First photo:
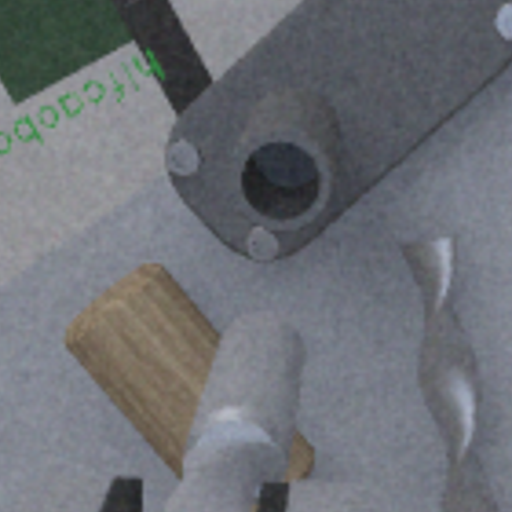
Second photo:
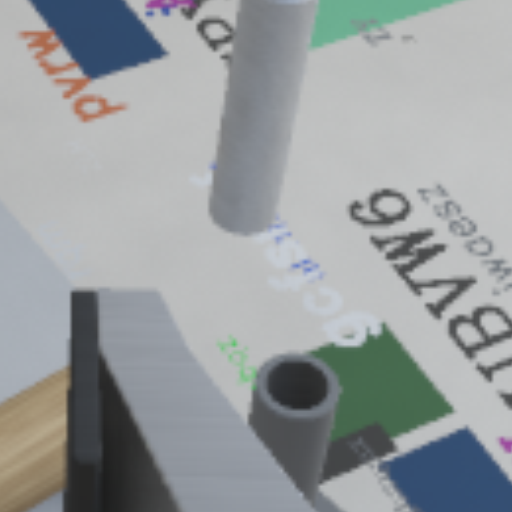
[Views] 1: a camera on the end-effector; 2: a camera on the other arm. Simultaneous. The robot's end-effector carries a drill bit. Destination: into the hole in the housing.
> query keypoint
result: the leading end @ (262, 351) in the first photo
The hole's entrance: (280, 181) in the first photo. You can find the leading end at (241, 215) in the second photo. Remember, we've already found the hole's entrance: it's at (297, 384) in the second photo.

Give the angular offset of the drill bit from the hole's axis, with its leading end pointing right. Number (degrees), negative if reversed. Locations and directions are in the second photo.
-1
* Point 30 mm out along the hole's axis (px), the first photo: (269, 221)
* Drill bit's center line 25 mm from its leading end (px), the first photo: (250, 402)
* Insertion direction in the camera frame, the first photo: [-0.02, -0.36, 0.93]
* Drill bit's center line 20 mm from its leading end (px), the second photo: (257, 123)
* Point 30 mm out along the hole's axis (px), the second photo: (318, 273)
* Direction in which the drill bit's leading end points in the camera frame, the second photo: [-0.06, 0.63, 0.78]
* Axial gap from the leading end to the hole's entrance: 43.2 mm
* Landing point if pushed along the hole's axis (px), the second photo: (219, 380)
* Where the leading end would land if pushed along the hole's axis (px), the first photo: (279, 276)
